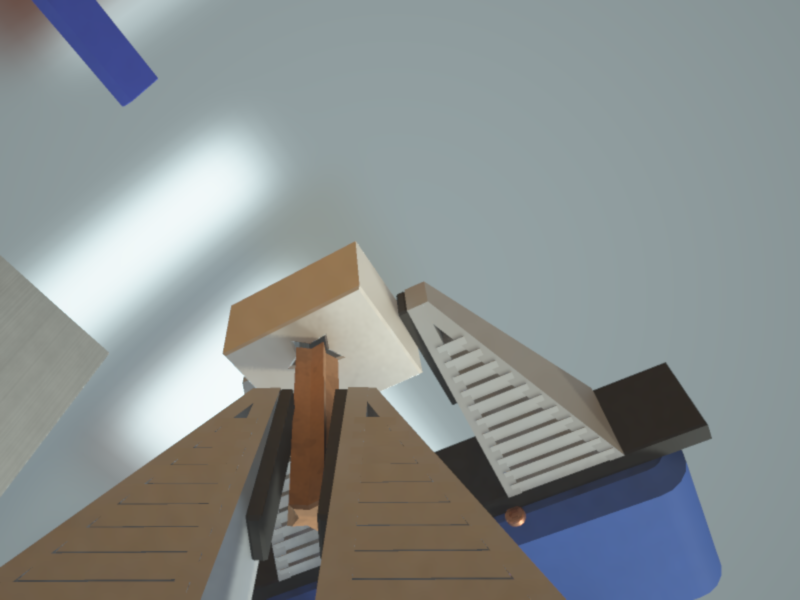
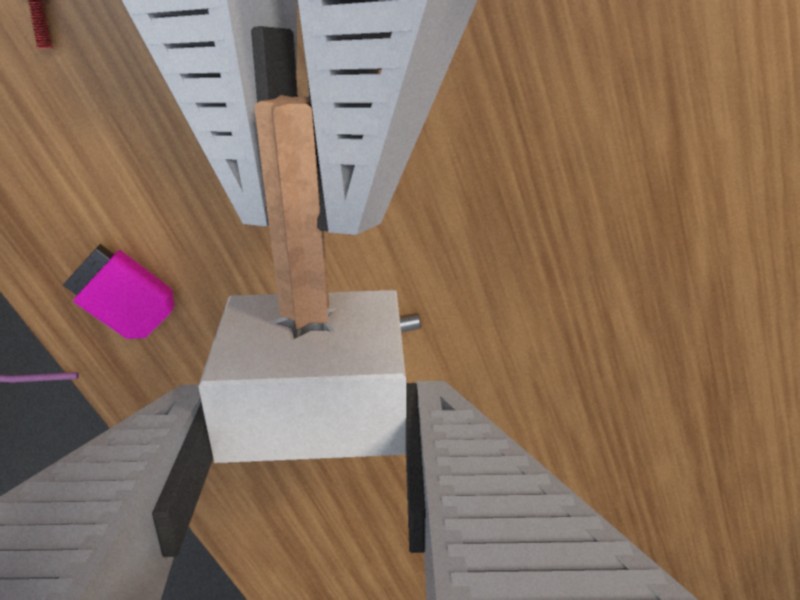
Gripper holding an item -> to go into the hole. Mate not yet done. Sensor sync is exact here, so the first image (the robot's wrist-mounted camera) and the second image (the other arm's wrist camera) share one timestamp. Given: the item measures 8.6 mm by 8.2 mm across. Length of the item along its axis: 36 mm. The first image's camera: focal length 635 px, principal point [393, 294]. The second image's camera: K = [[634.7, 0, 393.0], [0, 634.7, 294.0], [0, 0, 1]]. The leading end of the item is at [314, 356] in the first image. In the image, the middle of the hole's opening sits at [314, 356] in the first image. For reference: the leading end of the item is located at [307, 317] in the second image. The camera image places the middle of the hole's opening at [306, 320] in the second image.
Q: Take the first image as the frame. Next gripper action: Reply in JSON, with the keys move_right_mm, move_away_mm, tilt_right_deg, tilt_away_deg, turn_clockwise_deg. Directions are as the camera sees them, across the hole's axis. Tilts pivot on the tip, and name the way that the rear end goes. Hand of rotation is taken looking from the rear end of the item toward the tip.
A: {"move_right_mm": -0.1, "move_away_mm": 0.3, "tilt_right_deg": 0, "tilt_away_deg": 0, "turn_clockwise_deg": 0}
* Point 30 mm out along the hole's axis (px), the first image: [313, 482]
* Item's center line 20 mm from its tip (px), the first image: [313, 435]
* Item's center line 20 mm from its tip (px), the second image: [296, 207]
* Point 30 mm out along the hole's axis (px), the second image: [289, 147]
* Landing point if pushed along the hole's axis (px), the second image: [307, 319]
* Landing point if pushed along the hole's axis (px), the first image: [314, 354]
